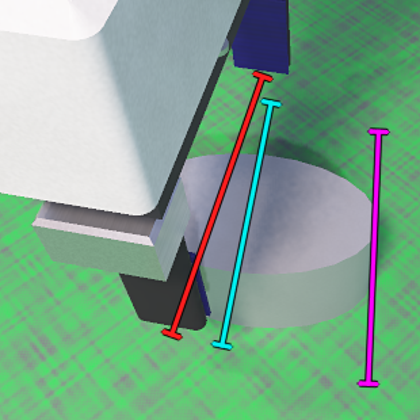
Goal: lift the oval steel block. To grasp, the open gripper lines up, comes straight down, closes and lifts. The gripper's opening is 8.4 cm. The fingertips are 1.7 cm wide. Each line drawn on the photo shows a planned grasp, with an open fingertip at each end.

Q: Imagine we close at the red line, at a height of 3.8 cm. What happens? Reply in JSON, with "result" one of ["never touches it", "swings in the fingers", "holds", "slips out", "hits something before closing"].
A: {"result": "never touches it"}
